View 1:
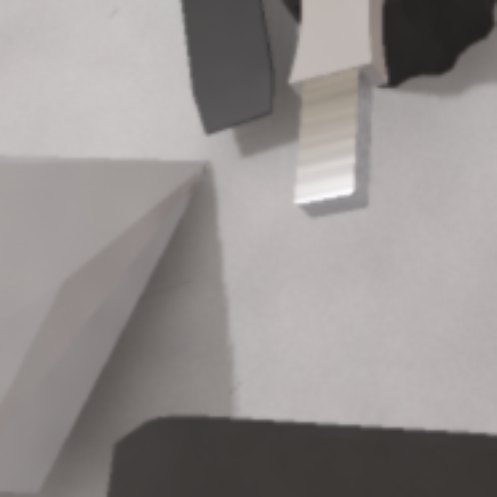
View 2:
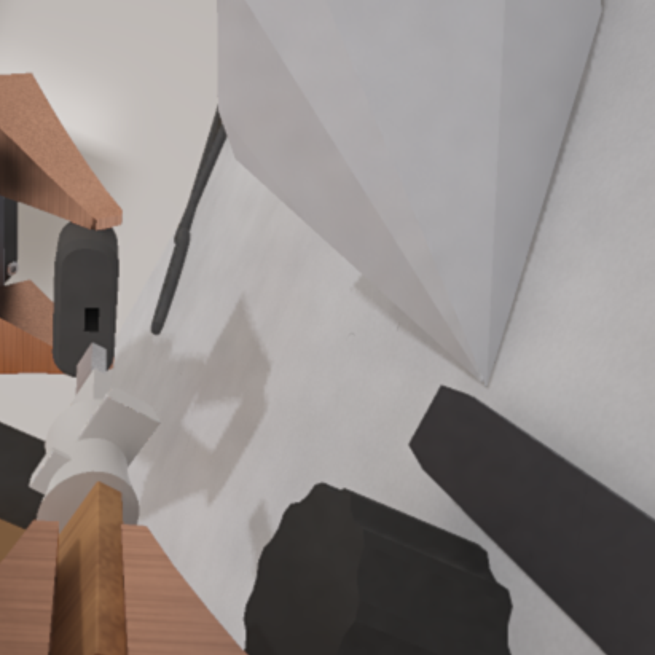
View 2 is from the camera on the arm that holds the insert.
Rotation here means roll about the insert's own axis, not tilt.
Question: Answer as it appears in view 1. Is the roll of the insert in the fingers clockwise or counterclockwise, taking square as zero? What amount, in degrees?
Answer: Counterclockwise, 28 degrees
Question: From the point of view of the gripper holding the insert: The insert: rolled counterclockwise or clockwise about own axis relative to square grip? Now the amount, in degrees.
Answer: Clockwise, 28 degrees
